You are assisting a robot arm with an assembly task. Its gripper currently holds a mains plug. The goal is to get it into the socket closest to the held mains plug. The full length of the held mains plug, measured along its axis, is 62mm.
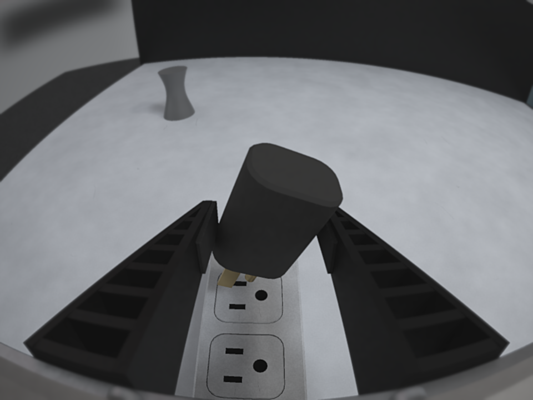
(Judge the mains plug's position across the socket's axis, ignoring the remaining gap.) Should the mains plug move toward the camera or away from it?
toward
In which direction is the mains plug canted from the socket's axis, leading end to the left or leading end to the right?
Left
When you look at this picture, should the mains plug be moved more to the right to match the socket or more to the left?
right
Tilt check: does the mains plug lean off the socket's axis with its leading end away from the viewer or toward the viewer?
Away
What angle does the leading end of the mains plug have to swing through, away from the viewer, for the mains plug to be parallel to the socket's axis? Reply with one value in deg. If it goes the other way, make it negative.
-4.6
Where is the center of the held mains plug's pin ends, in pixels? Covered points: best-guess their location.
[236, 275]
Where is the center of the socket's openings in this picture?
[248, 295]
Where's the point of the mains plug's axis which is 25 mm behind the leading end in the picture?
[255, 243]
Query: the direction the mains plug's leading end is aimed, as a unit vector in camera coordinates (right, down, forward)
[-0.36, 0.68, 0.64]
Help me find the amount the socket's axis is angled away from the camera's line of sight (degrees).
28.6
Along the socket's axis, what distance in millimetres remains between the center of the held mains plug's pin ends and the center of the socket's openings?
13.3 mm
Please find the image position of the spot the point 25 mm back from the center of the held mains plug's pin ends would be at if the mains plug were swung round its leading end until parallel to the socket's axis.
[231, 239]
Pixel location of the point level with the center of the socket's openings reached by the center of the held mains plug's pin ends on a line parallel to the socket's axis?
[239, 290]
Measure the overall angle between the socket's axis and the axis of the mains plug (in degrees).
21.4
